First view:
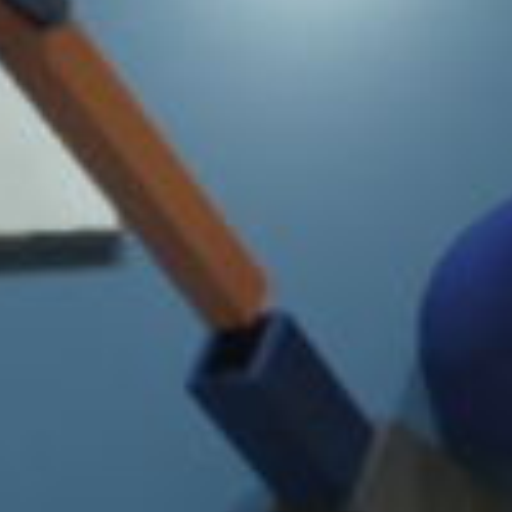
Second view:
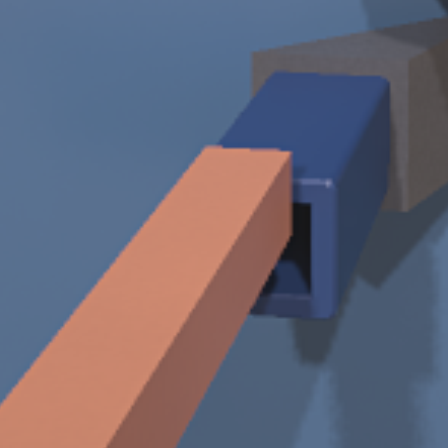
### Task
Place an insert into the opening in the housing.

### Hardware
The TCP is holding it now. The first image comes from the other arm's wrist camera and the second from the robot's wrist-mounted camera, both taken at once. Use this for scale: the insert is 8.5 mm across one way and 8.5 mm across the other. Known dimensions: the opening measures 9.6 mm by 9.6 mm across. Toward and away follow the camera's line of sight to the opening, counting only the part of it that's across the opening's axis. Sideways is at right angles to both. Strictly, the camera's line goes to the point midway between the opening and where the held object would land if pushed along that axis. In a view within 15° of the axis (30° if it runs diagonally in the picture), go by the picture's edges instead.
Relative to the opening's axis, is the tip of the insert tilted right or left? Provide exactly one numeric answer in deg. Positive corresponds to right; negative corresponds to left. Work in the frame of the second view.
0

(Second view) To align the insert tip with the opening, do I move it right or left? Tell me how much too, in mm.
4 mm right

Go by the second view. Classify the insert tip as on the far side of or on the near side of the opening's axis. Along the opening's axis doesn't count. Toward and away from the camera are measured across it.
Near side

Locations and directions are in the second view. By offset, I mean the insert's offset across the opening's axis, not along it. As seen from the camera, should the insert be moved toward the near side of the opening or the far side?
far
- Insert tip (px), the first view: (241, 309)
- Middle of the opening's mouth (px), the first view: (233, 347)
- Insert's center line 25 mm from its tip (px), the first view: (157, 199)
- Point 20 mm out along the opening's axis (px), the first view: (166, 262)
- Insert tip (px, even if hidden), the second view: (250, 188)
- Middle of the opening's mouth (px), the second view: (262, 248)
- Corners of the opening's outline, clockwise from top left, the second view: (213, 199), (309, 205), (309, 296), (214, 291)
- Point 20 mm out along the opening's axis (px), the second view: (199, 356)
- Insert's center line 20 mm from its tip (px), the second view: (185, 287)
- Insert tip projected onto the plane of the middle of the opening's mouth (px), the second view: (253, 182)
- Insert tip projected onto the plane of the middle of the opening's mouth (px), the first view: (245, 314)
